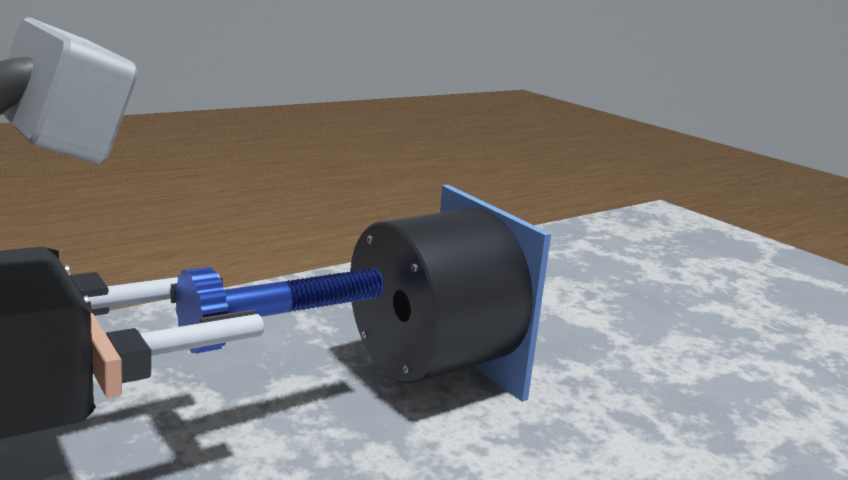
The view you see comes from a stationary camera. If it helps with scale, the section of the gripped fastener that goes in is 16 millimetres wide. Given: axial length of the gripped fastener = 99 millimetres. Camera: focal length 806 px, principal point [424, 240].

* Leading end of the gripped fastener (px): [376, 282]
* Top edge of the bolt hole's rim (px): [398, 289]
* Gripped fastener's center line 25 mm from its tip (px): [334, 289]
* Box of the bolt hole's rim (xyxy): [392, 289, 410, 322]
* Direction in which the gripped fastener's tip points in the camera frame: [0.82, -0.10, 0.56]
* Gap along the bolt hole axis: 9 mm
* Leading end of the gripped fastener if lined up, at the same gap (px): [386, 309]
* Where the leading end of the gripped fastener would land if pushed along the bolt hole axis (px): [391, 279]
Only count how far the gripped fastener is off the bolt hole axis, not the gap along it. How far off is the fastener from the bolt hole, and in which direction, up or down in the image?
15 mm up
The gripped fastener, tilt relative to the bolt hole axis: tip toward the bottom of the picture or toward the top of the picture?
Down
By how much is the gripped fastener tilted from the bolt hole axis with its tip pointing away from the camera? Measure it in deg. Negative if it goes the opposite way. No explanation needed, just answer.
1
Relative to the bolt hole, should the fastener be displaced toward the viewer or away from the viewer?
Toward the viewer
